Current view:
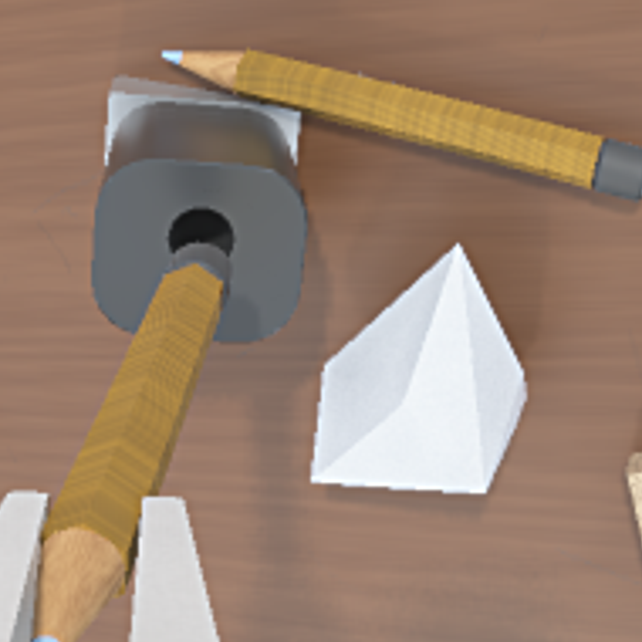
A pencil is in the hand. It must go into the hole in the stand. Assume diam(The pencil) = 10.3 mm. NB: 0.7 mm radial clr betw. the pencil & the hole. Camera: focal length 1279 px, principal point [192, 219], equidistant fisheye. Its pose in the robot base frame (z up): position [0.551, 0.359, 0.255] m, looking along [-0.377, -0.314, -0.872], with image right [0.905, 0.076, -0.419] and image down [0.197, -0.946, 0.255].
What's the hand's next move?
Swing the pencil's back end 8.4 degrees to the right, pivoting on its leading end. Move the pencil 2.8 mm further from the camera. Then guide it straight in.
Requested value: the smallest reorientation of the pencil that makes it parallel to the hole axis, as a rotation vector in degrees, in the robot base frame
[-1, 8, 0]
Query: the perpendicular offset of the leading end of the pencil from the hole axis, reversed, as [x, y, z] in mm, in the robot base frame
[0.1, -2.8, -0.1]
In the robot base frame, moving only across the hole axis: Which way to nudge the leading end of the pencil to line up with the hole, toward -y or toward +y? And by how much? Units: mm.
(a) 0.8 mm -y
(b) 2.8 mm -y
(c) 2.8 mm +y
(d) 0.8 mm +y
b
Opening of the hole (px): [201, 239]
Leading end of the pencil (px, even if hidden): [202, 271]
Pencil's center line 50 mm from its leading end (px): [143, 414]
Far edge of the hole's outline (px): [201, 270]
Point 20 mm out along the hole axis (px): [201, 280]
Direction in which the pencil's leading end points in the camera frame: [0.15, -0.31, 0.94]
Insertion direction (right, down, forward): [0.00, -0.31, 0.95]
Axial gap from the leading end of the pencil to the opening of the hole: 23.3 mm
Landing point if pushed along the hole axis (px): [201, 224]
